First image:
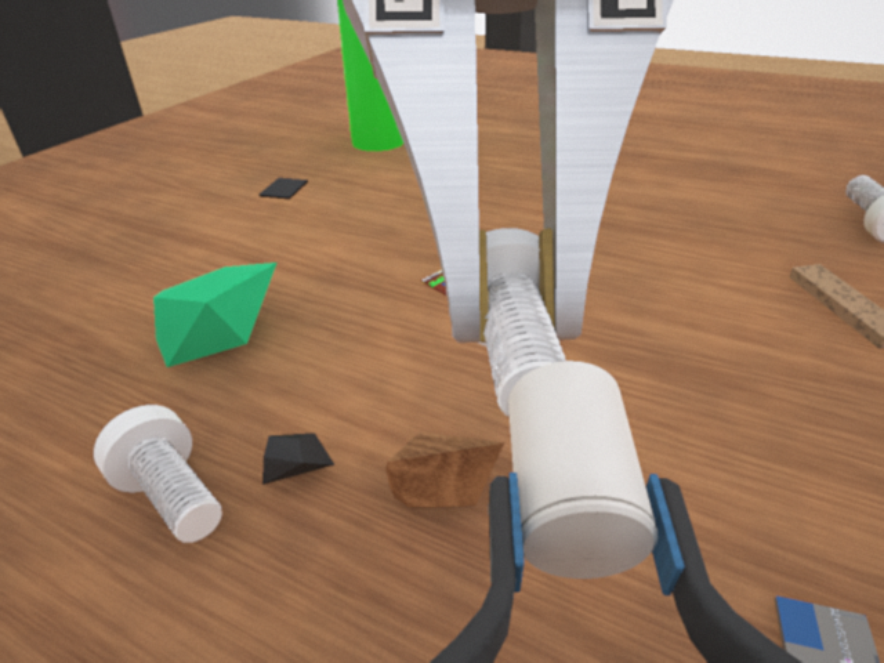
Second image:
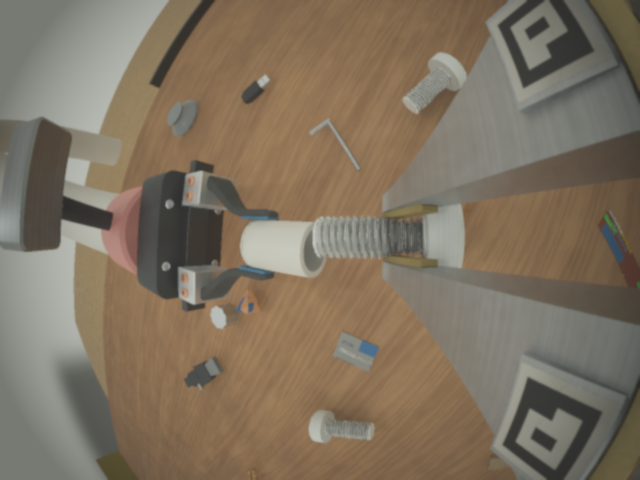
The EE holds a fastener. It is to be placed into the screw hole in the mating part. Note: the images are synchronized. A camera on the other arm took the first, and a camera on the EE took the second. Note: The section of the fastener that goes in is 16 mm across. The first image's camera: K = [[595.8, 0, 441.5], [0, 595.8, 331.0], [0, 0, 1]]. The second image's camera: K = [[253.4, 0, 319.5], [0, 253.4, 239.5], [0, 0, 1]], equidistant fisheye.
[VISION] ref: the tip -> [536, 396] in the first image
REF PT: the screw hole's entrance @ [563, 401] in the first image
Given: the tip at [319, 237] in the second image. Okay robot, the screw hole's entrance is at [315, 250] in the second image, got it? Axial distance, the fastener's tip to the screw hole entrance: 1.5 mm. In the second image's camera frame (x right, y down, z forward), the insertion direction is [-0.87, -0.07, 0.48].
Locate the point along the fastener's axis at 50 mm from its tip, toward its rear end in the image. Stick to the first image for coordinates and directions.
[503, 279]
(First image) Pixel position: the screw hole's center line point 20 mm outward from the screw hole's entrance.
[552, 334]
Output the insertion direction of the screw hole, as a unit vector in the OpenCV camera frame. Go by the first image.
[-0.03, 0.65, -0.76]
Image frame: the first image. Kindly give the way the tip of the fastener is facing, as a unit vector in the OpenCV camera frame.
[0.04, 0.53, -0.85]
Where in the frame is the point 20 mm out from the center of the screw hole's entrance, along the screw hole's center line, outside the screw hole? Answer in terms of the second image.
[364, 255]
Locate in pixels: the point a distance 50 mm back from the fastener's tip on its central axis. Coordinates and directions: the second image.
[455, 237]
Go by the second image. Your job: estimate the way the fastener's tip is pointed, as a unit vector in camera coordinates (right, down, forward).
[-0.94, 0.00, 0.35]
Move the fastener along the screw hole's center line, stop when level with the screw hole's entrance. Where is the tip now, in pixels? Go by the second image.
[316, 237]
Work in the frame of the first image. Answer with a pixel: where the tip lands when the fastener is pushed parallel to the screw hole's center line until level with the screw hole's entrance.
[537, 401]
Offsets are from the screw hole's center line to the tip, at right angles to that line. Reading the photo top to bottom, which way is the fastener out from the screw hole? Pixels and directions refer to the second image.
Toward the top
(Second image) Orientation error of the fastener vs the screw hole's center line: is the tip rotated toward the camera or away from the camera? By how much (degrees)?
toward, 8°
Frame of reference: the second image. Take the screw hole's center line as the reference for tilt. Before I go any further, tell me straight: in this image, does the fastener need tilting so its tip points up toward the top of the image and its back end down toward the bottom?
Yes
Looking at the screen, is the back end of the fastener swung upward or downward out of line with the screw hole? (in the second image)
upward
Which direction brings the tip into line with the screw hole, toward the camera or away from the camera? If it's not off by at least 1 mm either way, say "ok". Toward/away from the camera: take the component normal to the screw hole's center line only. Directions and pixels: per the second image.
ok
